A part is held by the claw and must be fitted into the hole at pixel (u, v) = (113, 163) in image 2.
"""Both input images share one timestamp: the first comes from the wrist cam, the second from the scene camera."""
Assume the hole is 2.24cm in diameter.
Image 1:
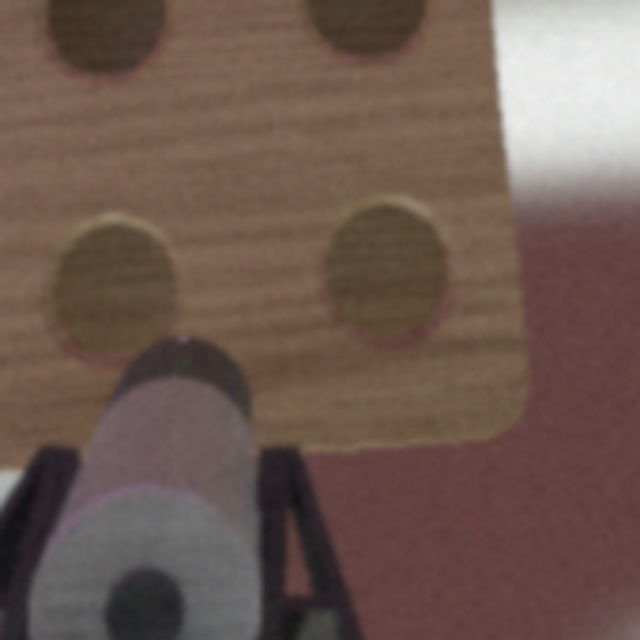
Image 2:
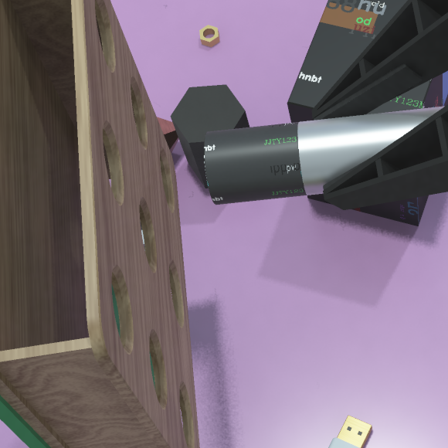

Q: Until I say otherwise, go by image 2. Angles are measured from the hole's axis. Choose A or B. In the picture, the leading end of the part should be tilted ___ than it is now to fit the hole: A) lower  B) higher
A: A

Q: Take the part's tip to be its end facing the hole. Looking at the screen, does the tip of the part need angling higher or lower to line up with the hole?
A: Lower

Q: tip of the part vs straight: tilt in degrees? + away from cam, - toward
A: +4°

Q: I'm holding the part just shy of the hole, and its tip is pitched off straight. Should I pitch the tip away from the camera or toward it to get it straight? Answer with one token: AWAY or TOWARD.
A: TOWARD

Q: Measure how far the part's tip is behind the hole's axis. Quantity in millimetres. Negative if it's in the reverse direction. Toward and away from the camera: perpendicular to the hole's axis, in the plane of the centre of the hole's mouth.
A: -20

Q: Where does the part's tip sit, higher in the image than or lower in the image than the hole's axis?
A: Lower

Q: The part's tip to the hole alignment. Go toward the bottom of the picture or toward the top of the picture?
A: Up
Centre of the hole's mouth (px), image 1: (112, 291)
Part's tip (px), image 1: (182, 410)
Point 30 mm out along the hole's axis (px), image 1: (77, 317)
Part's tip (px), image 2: (210, 168)
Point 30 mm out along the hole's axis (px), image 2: (212, 148)
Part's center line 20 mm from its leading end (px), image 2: (280, 161)
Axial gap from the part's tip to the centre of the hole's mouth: 31 mm
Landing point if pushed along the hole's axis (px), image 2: (104, 184)
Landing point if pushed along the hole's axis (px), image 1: (203, 370)

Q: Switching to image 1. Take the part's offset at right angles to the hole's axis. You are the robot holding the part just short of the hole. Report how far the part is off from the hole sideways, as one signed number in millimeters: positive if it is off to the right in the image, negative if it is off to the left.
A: +16 mm

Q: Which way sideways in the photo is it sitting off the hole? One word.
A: right
